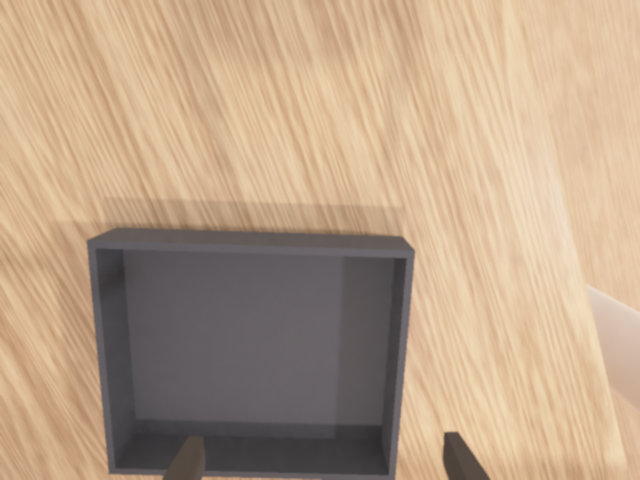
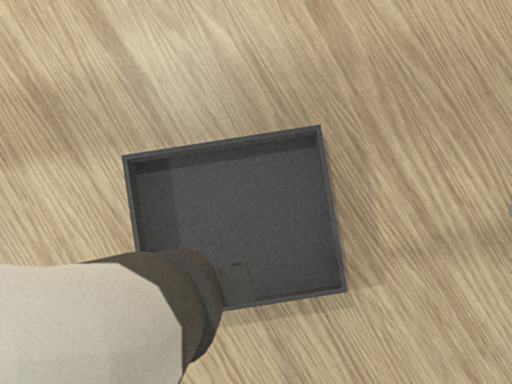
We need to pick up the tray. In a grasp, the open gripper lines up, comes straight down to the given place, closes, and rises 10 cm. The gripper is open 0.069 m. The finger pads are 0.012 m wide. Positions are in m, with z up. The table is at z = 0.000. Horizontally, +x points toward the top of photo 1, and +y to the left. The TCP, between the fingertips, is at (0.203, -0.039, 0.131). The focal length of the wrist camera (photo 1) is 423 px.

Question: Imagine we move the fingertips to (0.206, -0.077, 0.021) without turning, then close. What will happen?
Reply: It's held firmly, and lifts cleanly.

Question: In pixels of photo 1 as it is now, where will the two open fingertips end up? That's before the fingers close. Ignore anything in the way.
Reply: (328, 301) and (455, 299)

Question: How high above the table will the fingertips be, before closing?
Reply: 0.021 m

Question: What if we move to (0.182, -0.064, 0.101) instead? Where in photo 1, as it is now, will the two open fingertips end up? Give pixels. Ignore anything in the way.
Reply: (295, 440) and (482, 437)
